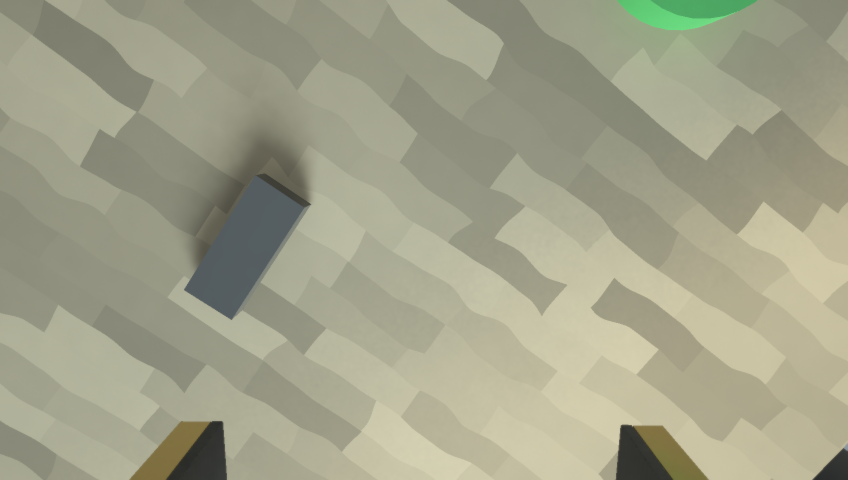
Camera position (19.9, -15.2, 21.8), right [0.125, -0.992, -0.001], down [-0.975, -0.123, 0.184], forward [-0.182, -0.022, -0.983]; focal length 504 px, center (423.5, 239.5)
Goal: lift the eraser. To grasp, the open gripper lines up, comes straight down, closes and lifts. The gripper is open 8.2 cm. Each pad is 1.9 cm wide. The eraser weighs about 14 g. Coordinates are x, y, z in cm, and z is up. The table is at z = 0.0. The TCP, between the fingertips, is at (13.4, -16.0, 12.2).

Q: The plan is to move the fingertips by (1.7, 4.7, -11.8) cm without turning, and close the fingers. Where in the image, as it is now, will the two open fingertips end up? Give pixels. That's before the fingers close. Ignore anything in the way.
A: (226, 245) and (415, 247)

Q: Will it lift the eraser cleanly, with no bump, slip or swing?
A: No

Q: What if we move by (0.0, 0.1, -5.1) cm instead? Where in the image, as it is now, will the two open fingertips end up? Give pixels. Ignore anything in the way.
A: (287, 358) and (552, 360)

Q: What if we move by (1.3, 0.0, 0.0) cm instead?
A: (230, 404) and (628, 408)
